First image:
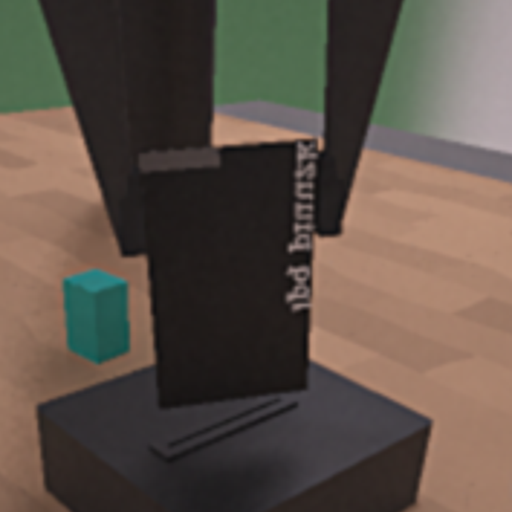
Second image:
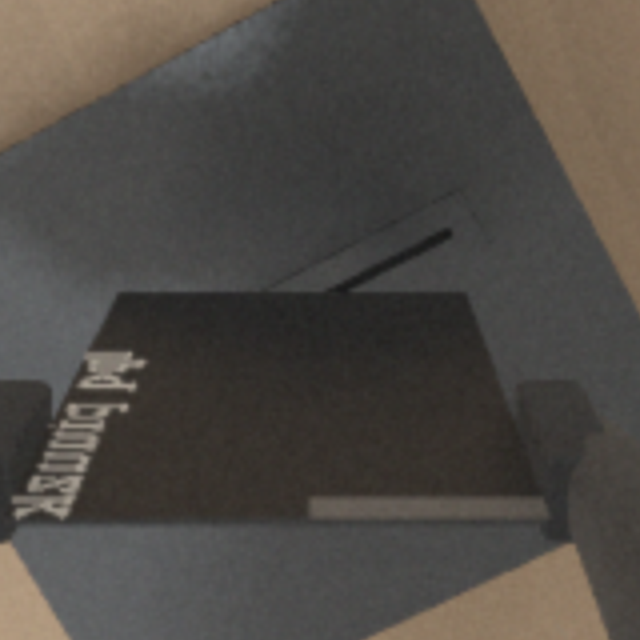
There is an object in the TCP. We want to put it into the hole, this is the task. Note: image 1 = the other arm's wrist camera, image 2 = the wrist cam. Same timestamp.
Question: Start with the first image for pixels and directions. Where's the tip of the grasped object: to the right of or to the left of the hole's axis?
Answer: Right
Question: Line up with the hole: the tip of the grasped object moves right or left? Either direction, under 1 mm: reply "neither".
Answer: Left
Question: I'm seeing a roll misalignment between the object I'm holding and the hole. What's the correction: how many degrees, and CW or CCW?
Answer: 29° CCW
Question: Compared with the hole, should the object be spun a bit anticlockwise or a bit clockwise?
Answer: anticlockwise
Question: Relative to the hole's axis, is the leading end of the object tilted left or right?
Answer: Right
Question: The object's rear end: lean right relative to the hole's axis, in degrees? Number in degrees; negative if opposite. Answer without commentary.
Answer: -3
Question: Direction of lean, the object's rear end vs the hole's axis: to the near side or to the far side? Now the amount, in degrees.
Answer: Near side, 1 degree
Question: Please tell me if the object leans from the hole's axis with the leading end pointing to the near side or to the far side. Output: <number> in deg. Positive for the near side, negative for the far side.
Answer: -1
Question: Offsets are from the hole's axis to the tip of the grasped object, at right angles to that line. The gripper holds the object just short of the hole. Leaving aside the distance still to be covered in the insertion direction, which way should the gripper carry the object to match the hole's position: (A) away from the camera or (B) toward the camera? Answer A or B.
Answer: A
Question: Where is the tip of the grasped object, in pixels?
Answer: (234, 399)
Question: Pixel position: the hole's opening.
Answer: (227, 421)
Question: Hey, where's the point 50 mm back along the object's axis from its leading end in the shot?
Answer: (231, 263)
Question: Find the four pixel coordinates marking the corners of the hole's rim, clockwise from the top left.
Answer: (167, 444), (278, 398), (281, 400), (170, 447)
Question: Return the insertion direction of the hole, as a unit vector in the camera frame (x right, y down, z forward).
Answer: [-0.03, 0.84, 0.55]
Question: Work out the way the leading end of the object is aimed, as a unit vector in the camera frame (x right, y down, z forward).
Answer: [0.03, 0.83, 0.55]
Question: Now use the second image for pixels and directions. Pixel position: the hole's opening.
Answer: (302, 308)
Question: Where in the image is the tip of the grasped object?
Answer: (292, 294)
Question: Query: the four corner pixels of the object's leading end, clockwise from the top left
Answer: (127, 291), (457, 291), (457, 297), (127, 297)
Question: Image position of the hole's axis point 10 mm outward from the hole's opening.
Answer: (298, 325)
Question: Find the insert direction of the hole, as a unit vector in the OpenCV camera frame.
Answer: [0.06, -0.20, 0.98]
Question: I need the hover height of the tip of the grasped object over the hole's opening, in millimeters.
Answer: 12 mm
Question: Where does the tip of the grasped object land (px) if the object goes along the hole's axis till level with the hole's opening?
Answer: (298, 274)
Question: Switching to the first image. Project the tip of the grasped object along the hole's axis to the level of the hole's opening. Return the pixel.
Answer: (232, 429)
